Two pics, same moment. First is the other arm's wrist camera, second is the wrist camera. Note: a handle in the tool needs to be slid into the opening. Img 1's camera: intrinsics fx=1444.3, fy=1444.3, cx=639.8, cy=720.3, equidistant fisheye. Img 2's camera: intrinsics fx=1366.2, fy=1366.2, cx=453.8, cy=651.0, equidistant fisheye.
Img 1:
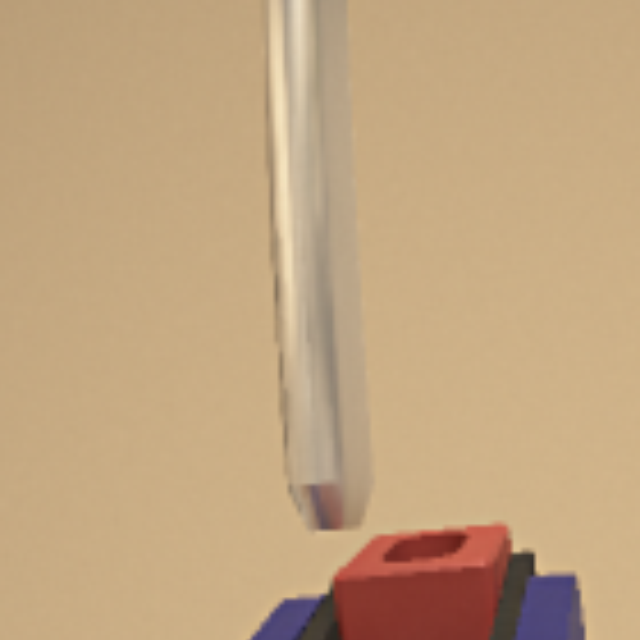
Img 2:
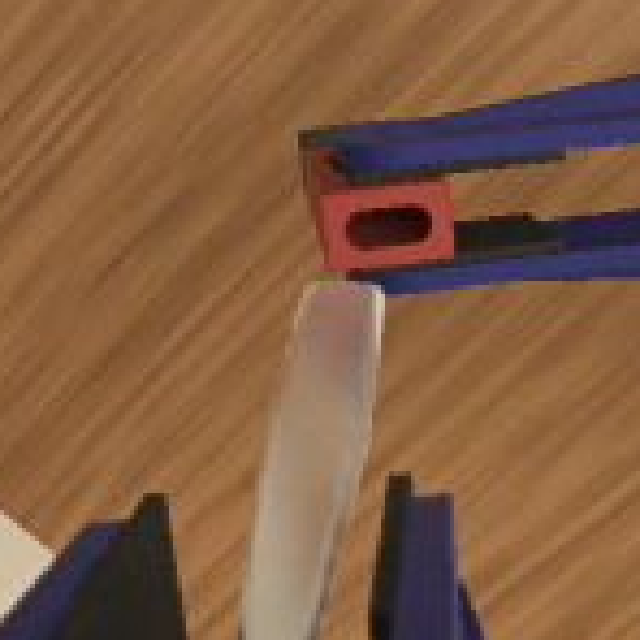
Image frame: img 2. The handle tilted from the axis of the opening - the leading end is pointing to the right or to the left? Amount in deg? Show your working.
Leading end at [344, 291]
50 mm back along its center line: [320, 414]
If it were straight, that would be at [383, 411]
The difference has a component of 59.6 px to the left
At about 8.22 px/mm, that's 59.6 / 8.22 = 7.3 mm
Its back end leans asin(7.3 / 50) = 8° that way, so its leading end points to the right
Answer: Right, 8°
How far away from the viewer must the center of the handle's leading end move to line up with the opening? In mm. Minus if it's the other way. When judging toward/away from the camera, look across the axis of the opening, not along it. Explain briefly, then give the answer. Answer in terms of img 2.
Img 2: leading end at [344, 291], opening at [388, 227]
Img 1: leading end at [335, 530], opening at [426, 546]
Let g be the gap along the axis, d the offset away from img 2's camera, and s the offset to the right in img 2
s ≈ -10.0 mm
In img 2 it looks 6.0 mm out along the axis: 0.28 g + 0.96 d + 0.08 s = 6.0
In img 1 it looks 2.5 mm out along the axis: 0.99 g - 0.02 d - 0.15 s = 2.5
Solving: g = 1.1 mm, d = 6.7 mm
Answer: -6.7
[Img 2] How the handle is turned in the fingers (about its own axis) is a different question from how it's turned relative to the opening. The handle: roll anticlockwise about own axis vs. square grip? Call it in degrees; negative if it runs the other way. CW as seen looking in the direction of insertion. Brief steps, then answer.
Across its leading end, its midline runs from [320, 290] to [369, 292]
Square in the fingers, that would run from [320, 293] to [369, 289]
So it's rolled about 8° clockwise
Answer: -8
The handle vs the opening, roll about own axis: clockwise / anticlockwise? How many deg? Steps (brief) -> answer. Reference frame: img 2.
Across its leading end, its midline runs from [320, 290] to [369, 292]
Matched to the opening, that would run from [320, 293] to [369, 289]
So it's rolled about 8° clockwise
Answer: Clockwise, 8°
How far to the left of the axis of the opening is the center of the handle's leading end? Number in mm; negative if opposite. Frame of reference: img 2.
10.0
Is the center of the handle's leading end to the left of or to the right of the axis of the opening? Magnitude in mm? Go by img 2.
Left, 10.0 mm
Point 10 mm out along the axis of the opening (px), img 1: [413, 428]
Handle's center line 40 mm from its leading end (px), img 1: [309, 101]
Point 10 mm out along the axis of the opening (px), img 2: [396, 243]
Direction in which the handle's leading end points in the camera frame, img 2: [-0.01, -0.54, 0.84]
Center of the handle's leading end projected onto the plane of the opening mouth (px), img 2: [344, 289]
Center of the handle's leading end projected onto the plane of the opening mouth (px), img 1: [336, 542]
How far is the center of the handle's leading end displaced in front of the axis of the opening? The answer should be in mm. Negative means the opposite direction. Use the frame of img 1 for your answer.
-9.3
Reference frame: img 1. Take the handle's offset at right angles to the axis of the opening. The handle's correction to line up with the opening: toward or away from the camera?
Toward
